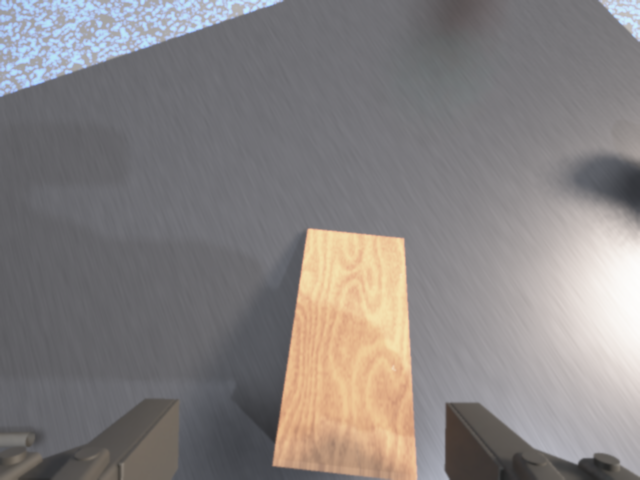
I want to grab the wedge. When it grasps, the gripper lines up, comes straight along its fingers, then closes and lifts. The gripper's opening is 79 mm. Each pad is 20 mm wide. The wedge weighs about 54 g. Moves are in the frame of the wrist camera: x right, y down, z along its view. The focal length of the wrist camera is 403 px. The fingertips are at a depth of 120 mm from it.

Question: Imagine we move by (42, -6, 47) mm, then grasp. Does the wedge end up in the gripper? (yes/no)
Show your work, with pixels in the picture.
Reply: Open fingertips: (320, 364) and (510, 367)
Their height above the table: 9 mm
Way in: a finger hits the wedge at (292, 419).
Answer: no

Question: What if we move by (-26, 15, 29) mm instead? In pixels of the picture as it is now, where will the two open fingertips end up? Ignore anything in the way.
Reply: (136, 436) and (351, 438)

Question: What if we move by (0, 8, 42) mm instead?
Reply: (215, 404) and (412, 406)

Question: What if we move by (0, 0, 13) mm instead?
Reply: (193, 414) and (432, 416)
